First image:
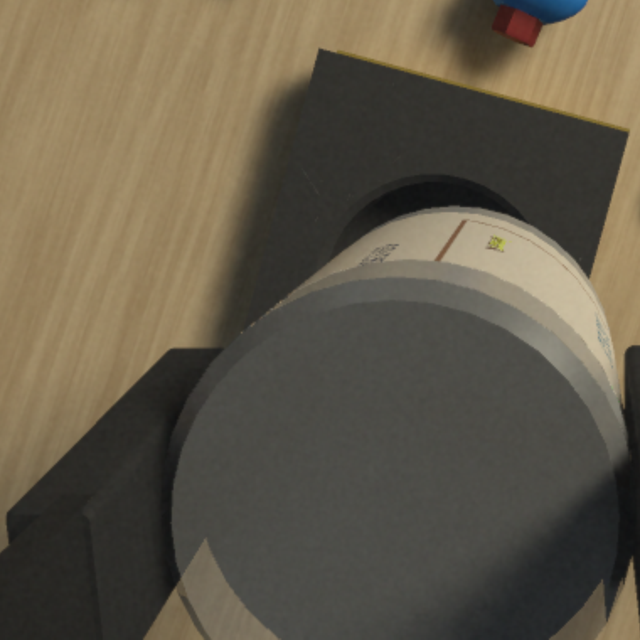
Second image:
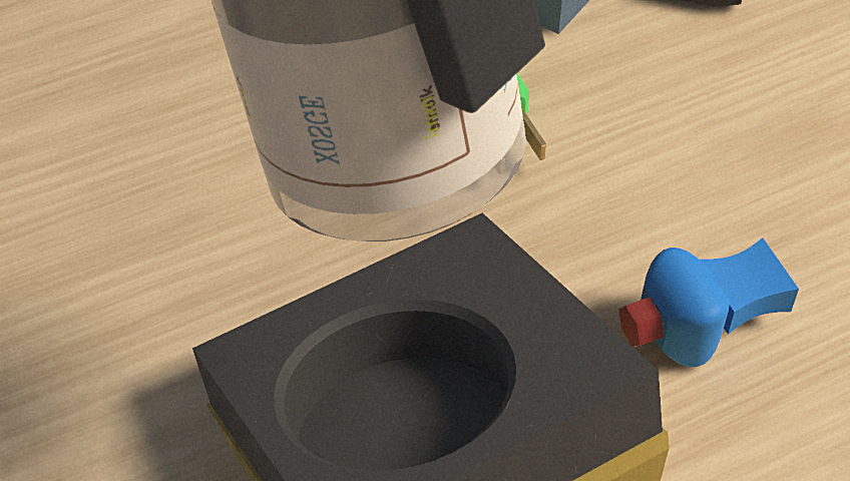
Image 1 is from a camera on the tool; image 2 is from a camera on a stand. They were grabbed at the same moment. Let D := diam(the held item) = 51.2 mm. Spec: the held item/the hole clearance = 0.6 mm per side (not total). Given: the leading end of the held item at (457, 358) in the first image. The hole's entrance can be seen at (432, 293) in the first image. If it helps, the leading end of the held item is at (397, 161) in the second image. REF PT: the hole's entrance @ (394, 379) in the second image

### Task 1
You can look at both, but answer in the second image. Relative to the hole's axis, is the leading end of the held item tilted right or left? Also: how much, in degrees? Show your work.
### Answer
Leading end at (397, 161)
30 mm back along its center line: (368, 34)
If it were straight, that would be at (372, 29)
The difference has a component of 5.1 px left
At about 5.45 px/mm, that's 5.1 / 5.45 = 0.9 mm
Its tail end leans asin(0.9 / 30) = 2° that way, so its leading end points right
Answer: 2 deg right
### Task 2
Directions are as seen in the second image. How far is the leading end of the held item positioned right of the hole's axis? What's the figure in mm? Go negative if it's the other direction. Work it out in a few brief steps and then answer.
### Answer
Leading end at (397, 161), hole at (394, 379)
Gap along the axis ≈ 66.7 mm
Pushed straight in, it lands at (444, 403)
Its miss has a component of 44.0 px right
Scale that way ≈ 4.4 px/mm
Offset = 44.0 / 4.4 = 10.0 mm
Answer: 10.0
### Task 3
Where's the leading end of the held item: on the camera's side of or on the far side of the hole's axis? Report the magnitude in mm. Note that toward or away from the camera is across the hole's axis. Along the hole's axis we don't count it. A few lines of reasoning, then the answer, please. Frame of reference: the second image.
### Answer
The second image: leading end at (397, 161), hole at (394, 379)
The first image: leading end at (457, 358), hole at (432, 293)
Let g be the gap along the axis, d the offset away from the second image's camera, and s the offset to the right in the second image
s ≈ 10.0 mm
In the second image it looks 41.5 mm out along the axis: 0.74 g + 0.68 d - 0.01 s = 41.5
In the first image it looks 10.2 mm across the axis (right is positive): -1.0 d - 0.08 s = 10.2
Solving: g = 66.3 mm, d = -11.0 mm
Answer: 11.0 mm to the camera's side
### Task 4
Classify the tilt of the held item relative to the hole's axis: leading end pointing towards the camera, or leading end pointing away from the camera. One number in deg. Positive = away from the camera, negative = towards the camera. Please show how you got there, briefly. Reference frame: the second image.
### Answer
If it were straight, the held item would be seen about 56° from end-on
It's seen about 53° from end-on
Its tail end leans 56 - 53 = 3° towards the camera, so its leading end points away from the camera
Answer: 3
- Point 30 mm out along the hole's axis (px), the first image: (409, 319)
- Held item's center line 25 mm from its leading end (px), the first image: (436, 412)
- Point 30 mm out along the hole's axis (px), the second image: (372, 280)
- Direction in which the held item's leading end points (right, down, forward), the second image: [0.17, 0.75, 0.64]
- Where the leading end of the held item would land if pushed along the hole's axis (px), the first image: (495, 287)
